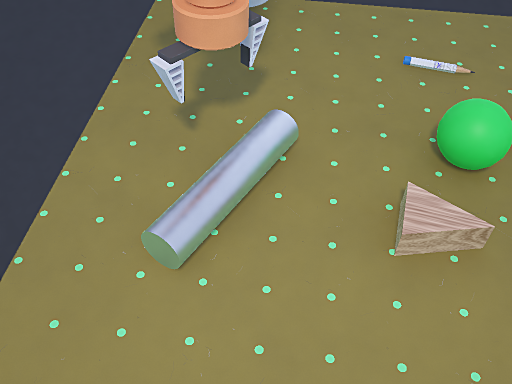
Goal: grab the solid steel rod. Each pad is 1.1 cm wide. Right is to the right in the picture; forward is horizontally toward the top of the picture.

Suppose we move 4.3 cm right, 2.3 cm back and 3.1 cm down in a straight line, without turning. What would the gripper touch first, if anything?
Nothing
